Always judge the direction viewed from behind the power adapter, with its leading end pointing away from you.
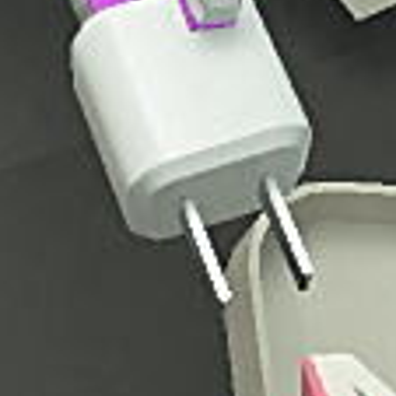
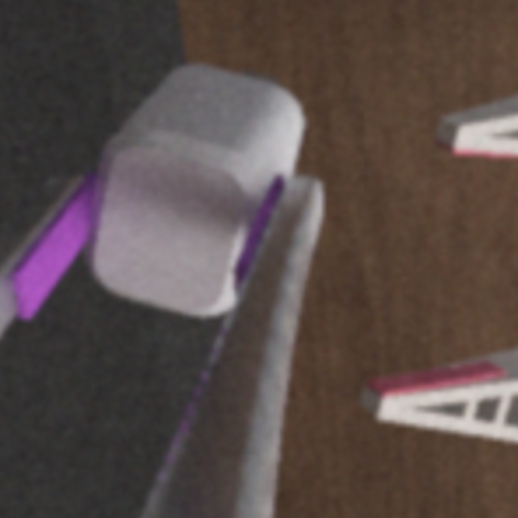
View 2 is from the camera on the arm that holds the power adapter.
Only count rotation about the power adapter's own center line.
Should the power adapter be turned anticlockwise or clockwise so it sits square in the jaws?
Anticlockwise
